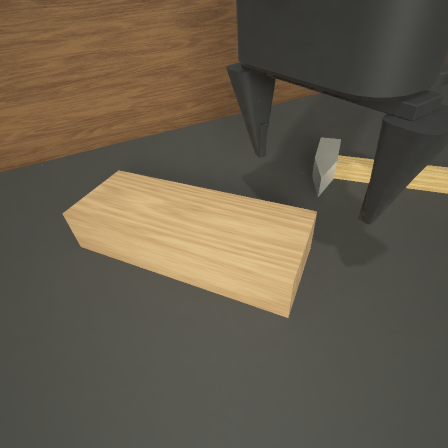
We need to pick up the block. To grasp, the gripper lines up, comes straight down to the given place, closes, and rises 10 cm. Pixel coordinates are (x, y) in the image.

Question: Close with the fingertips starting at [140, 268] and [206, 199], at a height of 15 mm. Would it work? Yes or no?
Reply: Yes
